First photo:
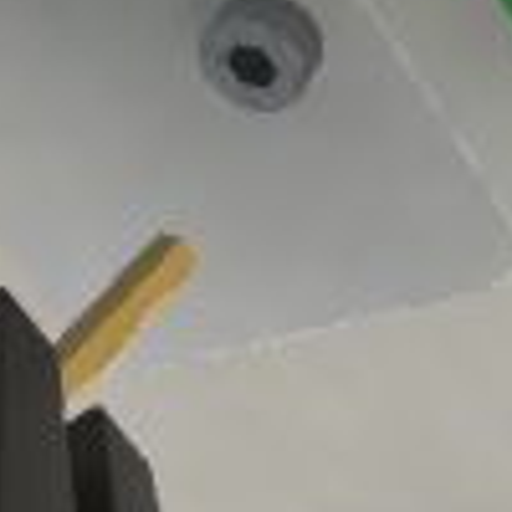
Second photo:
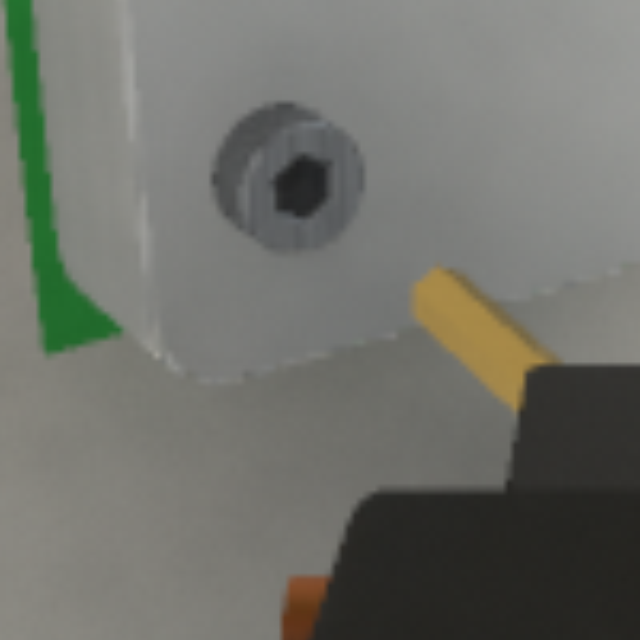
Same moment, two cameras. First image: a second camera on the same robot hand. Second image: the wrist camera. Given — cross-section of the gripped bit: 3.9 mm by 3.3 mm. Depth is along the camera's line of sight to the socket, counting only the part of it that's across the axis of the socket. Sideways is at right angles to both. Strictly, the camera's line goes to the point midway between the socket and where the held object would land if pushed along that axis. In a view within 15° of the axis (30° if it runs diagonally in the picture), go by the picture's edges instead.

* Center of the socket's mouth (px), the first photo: (249, 69)
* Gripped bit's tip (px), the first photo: (174, 252)
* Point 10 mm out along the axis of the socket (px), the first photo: (200, 144)
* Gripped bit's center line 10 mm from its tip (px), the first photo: (104, 328)
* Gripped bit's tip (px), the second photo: (435, 292)
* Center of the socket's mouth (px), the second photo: (306, 190)
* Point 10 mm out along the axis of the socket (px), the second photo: (378, 237)
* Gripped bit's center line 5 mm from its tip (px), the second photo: (479, 332)
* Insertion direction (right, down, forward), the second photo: [-0.59, -0.35, 0.73]
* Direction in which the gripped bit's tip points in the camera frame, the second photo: [-0.59, -0.48, 0.65]
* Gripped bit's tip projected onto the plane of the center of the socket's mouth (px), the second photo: (265, 180)
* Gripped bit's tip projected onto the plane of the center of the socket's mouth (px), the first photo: (286, 73)
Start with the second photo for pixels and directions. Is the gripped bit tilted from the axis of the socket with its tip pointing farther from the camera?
No
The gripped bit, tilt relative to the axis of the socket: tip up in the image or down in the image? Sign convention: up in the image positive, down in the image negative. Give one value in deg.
6
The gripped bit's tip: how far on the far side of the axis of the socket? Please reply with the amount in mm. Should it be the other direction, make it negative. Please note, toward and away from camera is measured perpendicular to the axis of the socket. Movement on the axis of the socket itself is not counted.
-3.1
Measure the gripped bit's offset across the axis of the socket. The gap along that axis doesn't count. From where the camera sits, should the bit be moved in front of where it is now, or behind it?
behind
